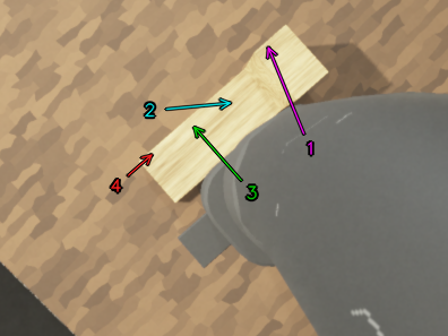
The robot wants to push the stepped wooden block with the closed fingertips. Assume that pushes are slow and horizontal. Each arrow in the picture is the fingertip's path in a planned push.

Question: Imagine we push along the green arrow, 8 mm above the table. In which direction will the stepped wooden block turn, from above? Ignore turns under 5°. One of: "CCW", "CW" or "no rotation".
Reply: CW
